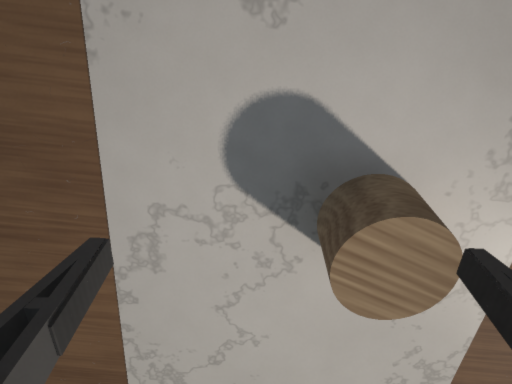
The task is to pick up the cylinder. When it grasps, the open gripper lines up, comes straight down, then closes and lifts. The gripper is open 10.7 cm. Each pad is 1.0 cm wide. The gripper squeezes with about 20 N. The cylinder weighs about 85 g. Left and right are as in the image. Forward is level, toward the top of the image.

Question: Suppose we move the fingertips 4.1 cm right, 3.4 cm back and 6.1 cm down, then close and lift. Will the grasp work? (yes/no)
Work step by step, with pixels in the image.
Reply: Open fingertips: (251, 232) and (465, 238)
Their height above the table: 3.2 cm
Way in: clear.
The fingers overlap it by 1.4 cm from their tips.
Width at the pads: 5.9 cm
Once gripped, the pads press on it about 15° from head-on.
Weight: about 85 g
Center of mass: (381, 244), 1.2 cm horizontally from the middle of where it's gripped
The pads can hold that.
Answer: yes

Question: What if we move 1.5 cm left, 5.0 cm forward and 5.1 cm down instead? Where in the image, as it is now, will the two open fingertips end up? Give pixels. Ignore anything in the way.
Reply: (97, 57) and (387, 66)

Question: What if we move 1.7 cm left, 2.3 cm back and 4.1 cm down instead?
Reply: (116, 237) and (361, 244)

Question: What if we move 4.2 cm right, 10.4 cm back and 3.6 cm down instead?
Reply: (253, 370) and (456, 376)

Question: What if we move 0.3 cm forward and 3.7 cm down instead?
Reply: (144, 187) and (416, 195)

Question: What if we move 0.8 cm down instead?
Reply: (121, 236) and (447, 245)
